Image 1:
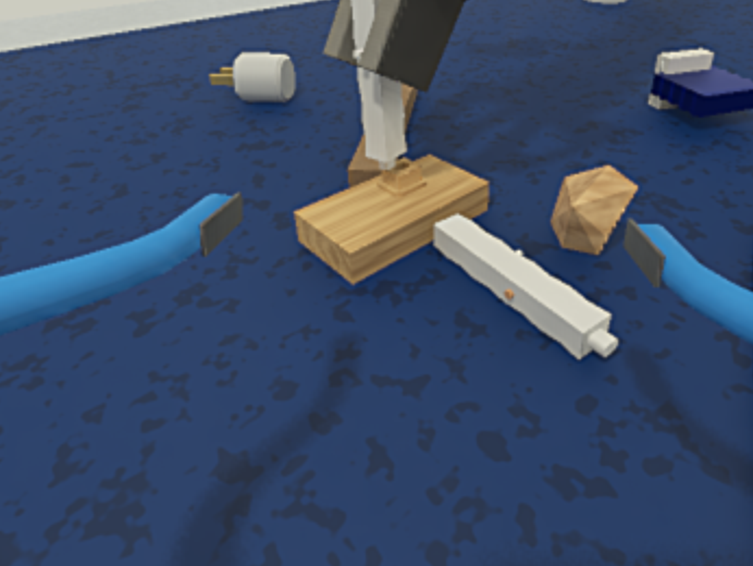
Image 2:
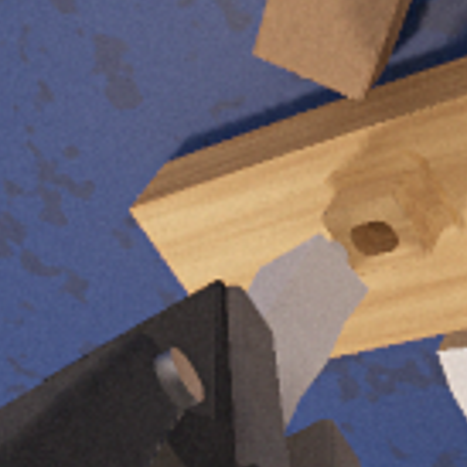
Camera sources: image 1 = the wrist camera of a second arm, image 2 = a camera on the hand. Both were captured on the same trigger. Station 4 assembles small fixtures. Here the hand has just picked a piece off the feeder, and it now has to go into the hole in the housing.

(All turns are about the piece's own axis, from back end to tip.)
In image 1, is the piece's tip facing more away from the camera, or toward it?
away
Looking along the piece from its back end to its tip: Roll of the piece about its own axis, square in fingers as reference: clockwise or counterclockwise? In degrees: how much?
12 degrees counterclockwise
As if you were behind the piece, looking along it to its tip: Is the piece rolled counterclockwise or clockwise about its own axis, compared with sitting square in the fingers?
counterclockwise
